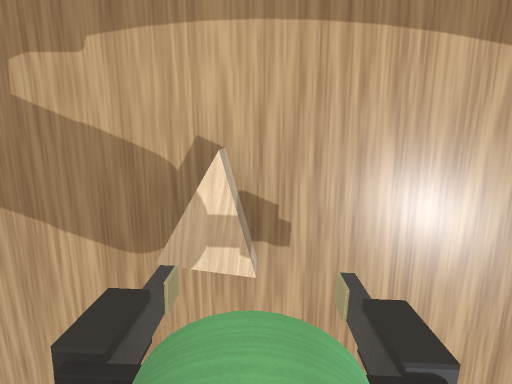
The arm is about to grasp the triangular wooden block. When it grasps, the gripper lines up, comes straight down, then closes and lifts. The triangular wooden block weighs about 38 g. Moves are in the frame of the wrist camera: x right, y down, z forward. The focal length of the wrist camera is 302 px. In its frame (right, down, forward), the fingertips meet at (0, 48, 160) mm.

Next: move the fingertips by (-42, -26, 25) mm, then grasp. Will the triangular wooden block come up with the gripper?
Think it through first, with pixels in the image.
Open fingertips: (121, 225) and (255, 231)
Their height above the table: 19 mm
Way in: clear.
The fingers overlap it by 9 mm from their tips.
Width at the pads: 49 mm
Once gripped, the pads press on it about 25° from head-on.
Weight: about 38 g
Center of mass: (213, 225), 2 mm horizontally from the middle of where it's gripped
The pads can hold that.
Answer: Yes

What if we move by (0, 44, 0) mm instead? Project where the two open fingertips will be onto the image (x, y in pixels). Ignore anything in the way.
(178, 362) and (335, 369)

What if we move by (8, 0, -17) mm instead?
(185, 290) and (360, 297)
